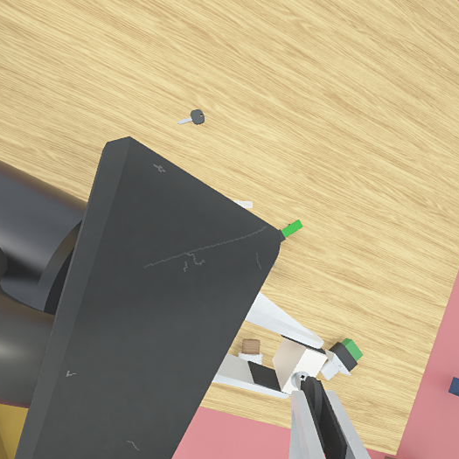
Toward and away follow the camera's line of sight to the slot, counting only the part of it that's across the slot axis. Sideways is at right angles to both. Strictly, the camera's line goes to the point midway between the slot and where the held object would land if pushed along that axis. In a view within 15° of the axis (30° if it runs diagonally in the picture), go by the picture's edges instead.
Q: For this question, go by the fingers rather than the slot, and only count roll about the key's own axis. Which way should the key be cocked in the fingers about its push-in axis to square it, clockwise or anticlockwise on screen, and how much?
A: anticlockwise, 9°
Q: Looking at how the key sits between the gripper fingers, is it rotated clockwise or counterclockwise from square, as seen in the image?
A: Clockwise
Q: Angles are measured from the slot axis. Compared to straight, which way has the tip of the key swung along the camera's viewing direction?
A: Away from the camera
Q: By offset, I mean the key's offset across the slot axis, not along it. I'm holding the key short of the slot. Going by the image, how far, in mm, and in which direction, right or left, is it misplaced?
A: 1.4 mm, left
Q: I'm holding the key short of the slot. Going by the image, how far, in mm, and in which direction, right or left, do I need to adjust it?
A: 1.4 mm, right
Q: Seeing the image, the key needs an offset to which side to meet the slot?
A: The right
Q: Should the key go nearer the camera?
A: No
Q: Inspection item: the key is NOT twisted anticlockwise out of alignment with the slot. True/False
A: False
